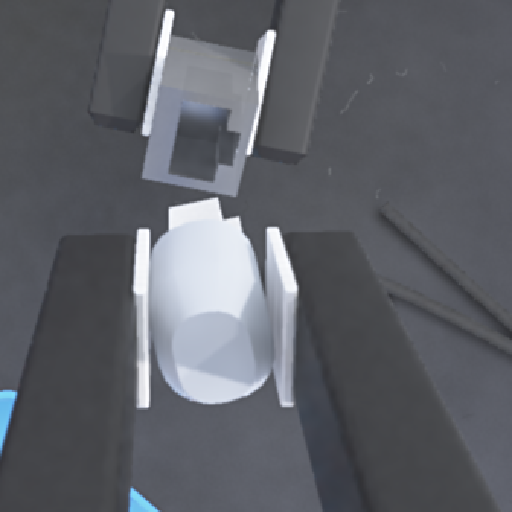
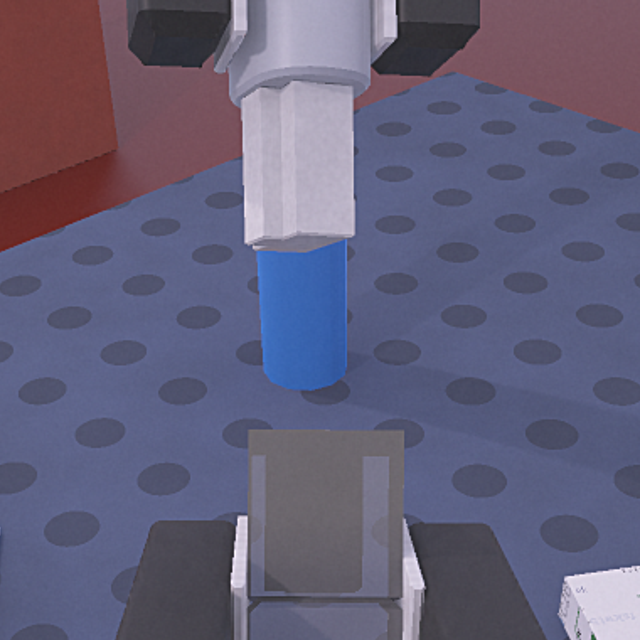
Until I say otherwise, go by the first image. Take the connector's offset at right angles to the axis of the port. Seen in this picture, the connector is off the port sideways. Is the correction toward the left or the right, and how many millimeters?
Toward the left, 1.7 mm
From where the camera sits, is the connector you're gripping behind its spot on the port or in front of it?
Behind
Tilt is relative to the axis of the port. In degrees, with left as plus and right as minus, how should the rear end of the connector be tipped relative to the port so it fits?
+3°
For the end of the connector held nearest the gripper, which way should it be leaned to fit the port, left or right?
left
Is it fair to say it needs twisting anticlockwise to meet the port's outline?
No
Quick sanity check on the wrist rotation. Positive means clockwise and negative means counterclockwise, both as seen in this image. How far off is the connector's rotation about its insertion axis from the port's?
-24°
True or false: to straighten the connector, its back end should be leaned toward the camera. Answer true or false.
false
